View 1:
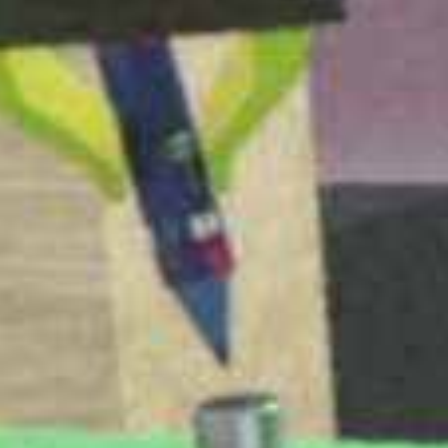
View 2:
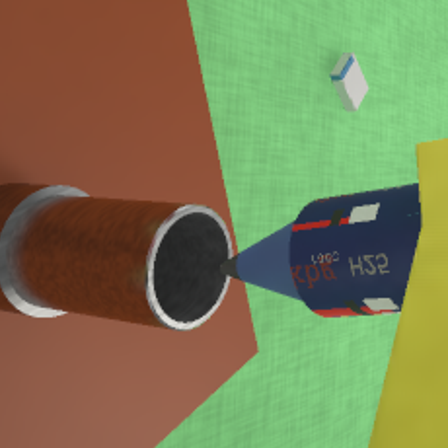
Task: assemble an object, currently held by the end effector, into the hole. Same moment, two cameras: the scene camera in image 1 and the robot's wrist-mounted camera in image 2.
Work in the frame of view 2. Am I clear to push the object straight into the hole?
Not yet. Tilt the object's rear end 9° down in the image and 6° away from the camera, pivoting on its leading end. Move the object 3.1 mm away from the camera. Then push it straight in.
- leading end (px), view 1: (225, 367)
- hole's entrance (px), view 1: (237, 402)
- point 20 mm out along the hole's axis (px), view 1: (230, 323)
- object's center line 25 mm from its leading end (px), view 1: (197, 270)
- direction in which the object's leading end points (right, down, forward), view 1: [0.26, 0.94, 0.24]
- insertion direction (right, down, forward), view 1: [0.07, 0.97, 0.25]
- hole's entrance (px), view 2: (193, 267)
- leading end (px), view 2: (223, 268)
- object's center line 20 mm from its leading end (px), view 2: (312, 258)
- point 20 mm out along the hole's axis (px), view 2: (281, 277)
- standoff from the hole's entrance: 9.6 mm
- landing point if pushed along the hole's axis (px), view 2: (182, 263)
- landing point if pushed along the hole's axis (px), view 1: (228, 405)
